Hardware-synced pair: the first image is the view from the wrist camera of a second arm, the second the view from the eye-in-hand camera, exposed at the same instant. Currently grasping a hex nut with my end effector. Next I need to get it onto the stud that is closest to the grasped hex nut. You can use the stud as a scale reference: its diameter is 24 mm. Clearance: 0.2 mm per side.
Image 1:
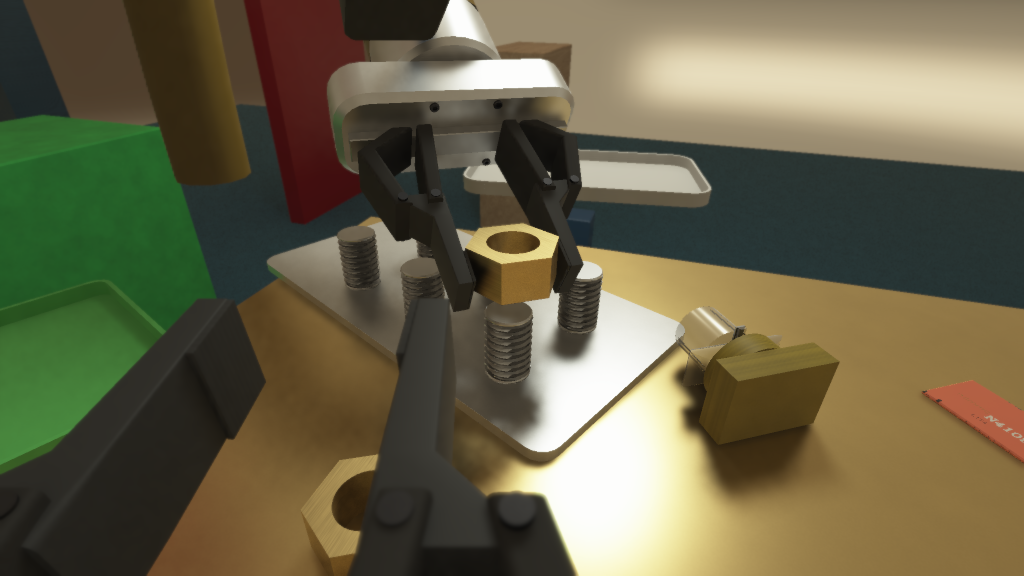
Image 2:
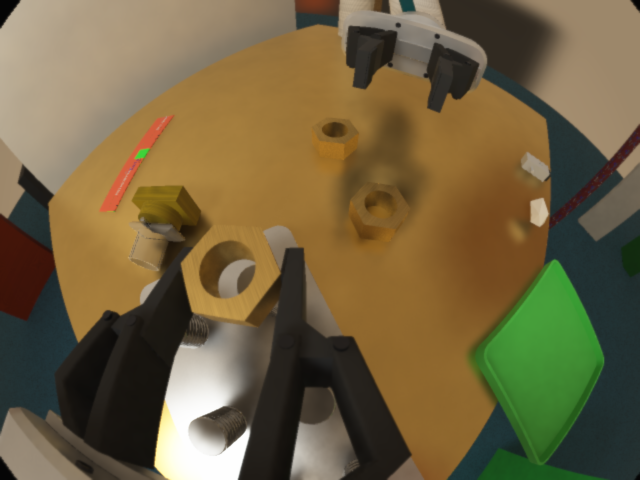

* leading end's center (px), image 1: (512, 281)
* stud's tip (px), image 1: (508, 310)
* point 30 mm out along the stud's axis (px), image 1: (509, 253)
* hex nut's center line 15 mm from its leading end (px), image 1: (513, 252)
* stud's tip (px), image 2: (256, 284)
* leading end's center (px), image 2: (241, 283)
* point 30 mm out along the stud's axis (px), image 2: (237, 263)
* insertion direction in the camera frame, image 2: [0.00, 0.44, 0.90]
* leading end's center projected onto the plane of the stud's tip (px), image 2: (249, 291)
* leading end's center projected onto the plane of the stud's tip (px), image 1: (511, 305)

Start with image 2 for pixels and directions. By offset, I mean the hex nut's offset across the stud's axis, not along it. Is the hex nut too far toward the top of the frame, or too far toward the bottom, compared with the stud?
Too far toward the bottom

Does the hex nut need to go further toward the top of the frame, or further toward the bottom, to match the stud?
Further toward the top
